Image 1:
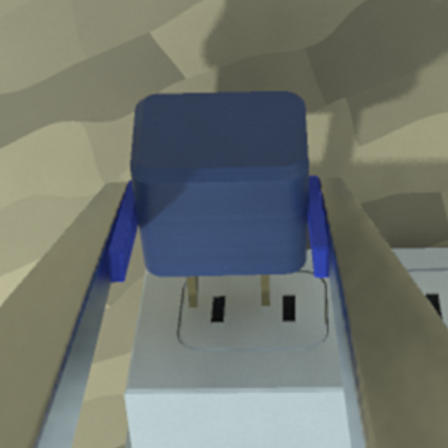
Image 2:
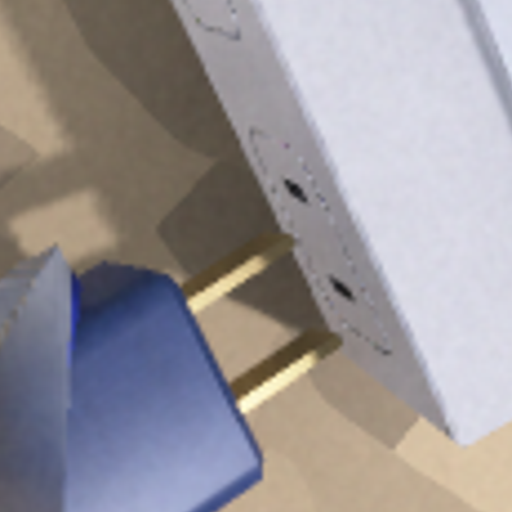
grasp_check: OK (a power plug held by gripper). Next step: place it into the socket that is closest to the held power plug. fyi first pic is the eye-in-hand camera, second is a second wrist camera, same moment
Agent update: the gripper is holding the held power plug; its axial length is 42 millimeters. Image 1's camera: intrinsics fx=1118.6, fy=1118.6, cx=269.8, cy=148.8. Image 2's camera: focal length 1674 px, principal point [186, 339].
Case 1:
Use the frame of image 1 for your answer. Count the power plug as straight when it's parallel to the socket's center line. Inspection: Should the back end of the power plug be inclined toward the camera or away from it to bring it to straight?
The back end should be inclined 13° away from the camera.
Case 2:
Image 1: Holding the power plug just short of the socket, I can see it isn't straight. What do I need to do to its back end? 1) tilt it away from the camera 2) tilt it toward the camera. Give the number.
1
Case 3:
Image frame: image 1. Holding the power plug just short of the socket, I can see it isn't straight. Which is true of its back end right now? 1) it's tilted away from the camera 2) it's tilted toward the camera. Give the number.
2
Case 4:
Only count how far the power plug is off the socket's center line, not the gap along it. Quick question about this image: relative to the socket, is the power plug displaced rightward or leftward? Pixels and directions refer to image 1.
It's displaced leftward.
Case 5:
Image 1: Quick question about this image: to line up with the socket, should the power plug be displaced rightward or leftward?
It should be displaced rightward.
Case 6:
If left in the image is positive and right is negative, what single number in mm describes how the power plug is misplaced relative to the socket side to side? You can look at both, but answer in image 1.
+4.1 mm
